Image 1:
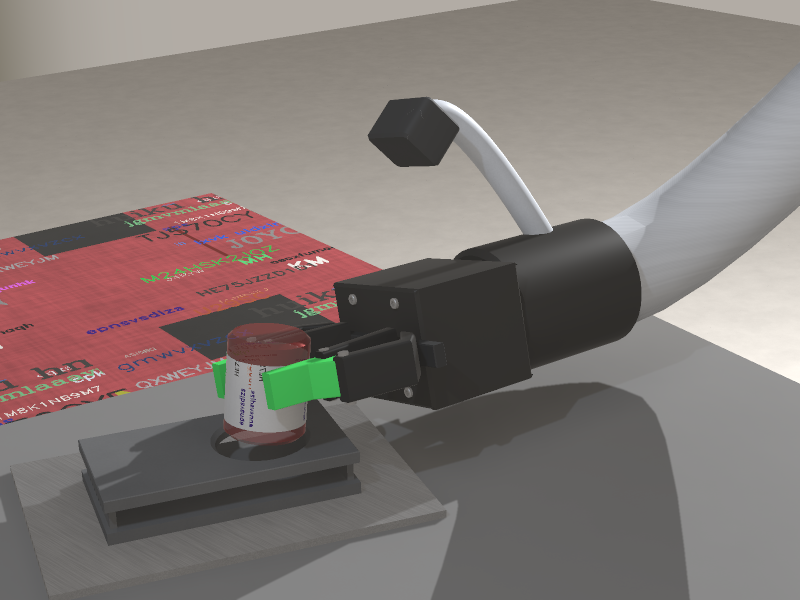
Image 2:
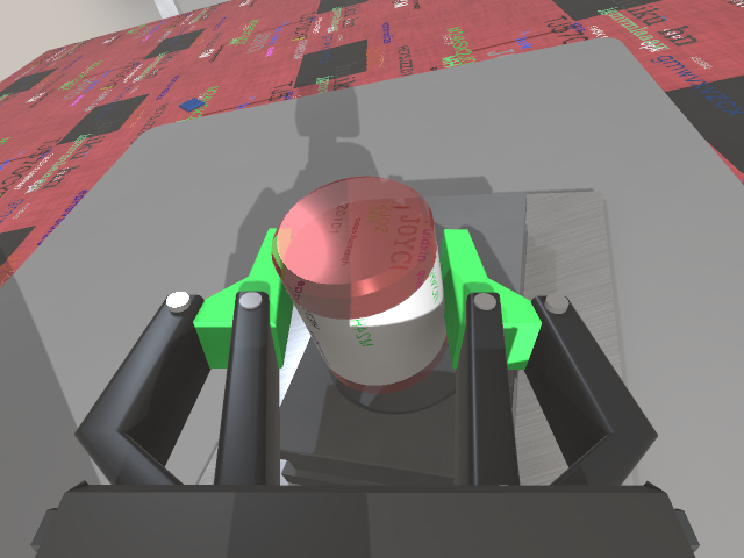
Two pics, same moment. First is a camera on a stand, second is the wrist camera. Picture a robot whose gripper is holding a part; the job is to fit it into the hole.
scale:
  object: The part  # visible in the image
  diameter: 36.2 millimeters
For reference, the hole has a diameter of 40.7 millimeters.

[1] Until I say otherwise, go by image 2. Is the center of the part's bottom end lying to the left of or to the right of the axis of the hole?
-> Left
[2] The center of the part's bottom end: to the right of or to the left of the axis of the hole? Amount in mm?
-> 3.9 mm left
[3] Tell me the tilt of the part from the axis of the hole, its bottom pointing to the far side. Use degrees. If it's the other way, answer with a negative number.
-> 8
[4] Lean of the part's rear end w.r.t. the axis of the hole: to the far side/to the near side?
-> Near side
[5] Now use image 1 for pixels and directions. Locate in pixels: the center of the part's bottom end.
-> [264, 432]
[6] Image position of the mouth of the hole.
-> [260, 437]
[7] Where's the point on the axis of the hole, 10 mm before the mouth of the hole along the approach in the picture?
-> [259, 417]
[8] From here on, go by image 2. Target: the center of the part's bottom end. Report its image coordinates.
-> [385, 338]
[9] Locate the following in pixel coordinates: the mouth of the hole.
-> [402, 346]
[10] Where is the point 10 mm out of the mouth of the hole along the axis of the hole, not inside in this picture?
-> [395, 323]
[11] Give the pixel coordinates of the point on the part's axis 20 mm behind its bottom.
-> [372, 296]
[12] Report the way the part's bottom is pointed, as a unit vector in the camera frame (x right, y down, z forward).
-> [0.19, 0.62, 0.76]
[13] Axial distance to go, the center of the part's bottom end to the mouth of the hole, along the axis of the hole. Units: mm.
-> 4.2 mm
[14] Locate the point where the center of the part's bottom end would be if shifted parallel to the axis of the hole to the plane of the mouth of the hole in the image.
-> [388, 347]
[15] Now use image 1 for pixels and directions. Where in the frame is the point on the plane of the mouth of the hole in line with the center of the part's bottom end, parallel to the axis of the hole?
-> [264, 440]
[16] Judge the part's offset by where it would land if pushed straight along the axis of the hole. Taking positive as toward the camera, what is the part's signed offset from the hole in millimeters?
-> +3.6 mm
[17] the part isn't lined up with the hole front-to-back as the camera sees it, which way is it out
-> forward, toward the camera
